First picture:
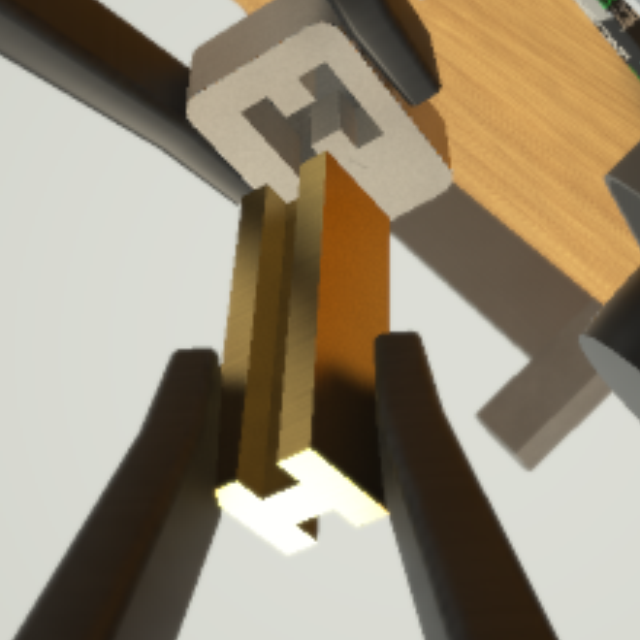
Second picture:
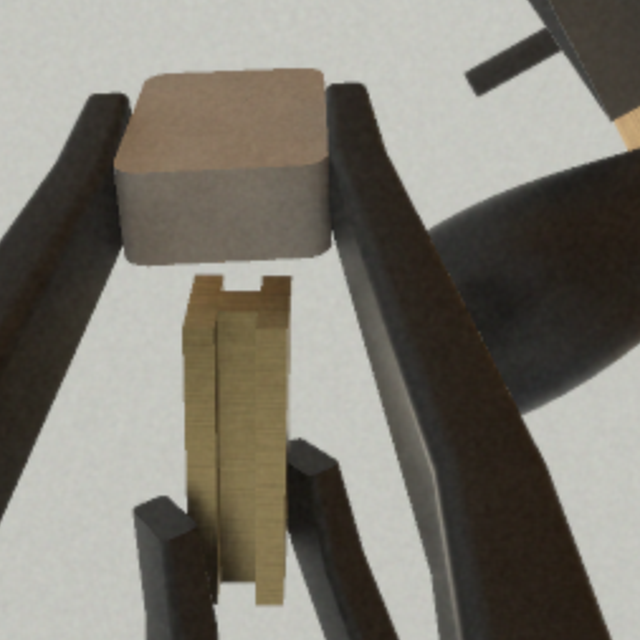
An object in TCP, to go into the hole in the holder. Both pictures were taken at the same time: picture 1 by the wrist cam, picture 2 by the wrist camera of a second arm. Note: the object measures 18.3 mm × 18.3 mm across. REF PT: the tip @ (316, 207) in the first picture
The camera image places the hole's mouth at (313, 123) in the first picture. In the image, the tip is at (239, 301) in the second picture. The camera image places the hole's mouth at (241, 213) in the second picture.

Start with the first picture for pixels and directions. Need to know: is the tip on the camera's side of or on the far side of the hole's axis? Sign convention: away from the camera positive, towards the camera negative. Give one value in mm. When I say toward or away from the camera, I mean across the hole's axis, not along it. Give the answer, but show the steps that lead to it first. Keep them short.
The first picture: tip at (316, 207), hole at (313, 123)
The second picture: tip at (239, 301), hole at (241, 213)
Let g be the gap along the axis, d the offset away from the first picture's camera, and s the offset to the right in the first picture
s ≈ 0.4 mm
In the first picture it looks 14.4 mm out along the axis: 0.58 g + 0.82 d = 14.4
In the second picture it looks 15.8 mm out along the axis: 0.89 g - 0.39 d - 0.23 s = 15.8
Solving: g = 19.5 mm, d = 3.8 mm
Final answer: 3.8

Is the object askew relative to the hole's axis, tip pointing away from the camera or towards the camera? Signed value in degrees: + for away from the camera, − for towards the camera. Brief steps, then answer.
Tip at (316, 207)
50 mm back along its center line: (302, 431)
If it were straight, that would be at (319, 423)
The difference has a component of 9.0 px away from the camera
At about 4.46 px/mm, that's 9.0 / 4.46 = 2.0 mm
Its rear end leans asin(2.0 / 50) = 2° that way, so its tip points towards the camera
Final answer: -2

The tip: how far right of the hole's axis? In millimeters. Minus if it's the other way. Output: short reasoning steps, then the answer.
Tip at (316, 207), hole at (313, 123)
Gap along the axis ≈ 19.5 mm
Pushed straight in, it lands at (315, 140)
Its miss has a component of 2.0 px right
Scale that way ≈ 5.45 px/mm
Offset = 2.0 / 5.45 = 0.4 mm
Final answer: 0.4

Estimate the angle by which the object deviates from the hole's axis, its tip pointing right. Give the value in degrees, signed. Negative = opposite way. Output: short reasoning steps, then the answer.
Tip at (316, 207)
50 mm back along its center line: (302, 431)
If it were straight, that would be at (319, 423)
The difference has a component of 17.3 px left
At about 6.81 px/mm, that's 17.3 / 6.81 = 2.5 mm
Its rear end leans asin(2.5 / 50) = 3° that way, so its tip points right
Final answer: 3

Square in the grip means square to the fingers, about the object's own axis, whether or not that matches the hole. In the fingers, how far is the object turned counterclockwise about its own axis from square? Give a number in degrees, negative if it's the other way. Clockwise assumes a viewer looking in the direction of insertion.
31
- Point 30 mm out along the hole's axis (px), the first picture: (314, 229)
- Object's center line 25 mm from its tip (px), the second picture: (239, 414)
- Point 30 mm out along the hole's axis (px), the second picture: (252, 360)
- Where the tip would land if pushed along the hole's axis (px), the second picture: (231, 204)
